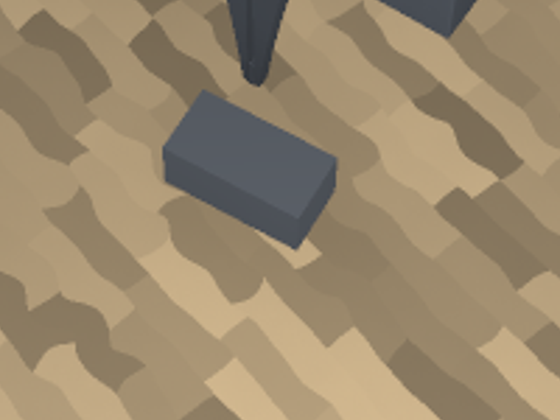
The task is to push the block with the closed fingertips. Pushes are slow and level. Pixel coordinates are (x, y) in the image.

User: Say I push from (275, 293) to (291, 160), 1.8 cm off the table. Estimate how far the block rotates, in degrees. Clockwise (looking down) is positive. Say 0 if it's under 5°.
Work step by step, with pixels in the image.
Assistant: In the image, it goes mostly up.
The center of mass is at (249, 169). Projected to the push's height, it's at (249, 161).
The push's line passes right of the center of mass.
Pushing up, right of the center of mass, turns it counterclockwise.
Answer: -37
